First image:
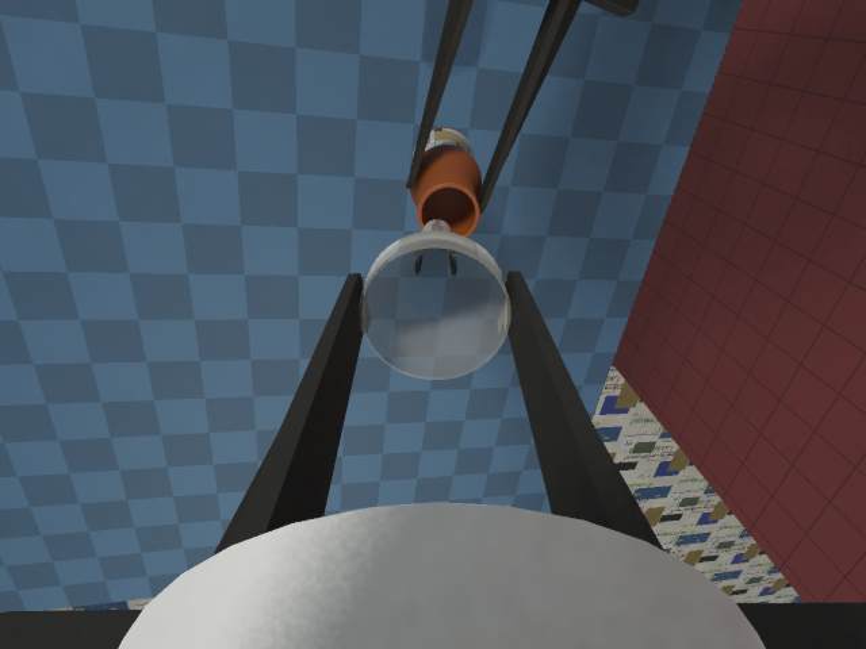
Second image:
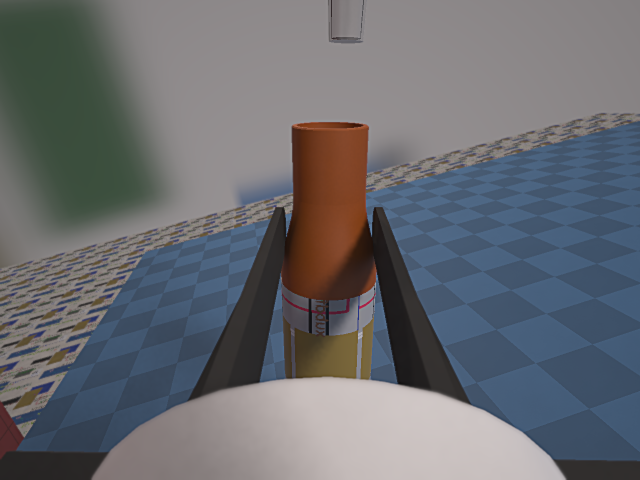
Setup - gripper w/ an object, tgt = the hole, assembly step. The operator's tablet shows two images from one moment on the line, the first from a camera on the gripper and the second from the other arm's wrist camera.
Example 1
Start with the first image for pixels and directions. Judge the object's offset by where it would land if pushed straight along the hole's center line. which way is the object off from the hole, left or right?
left
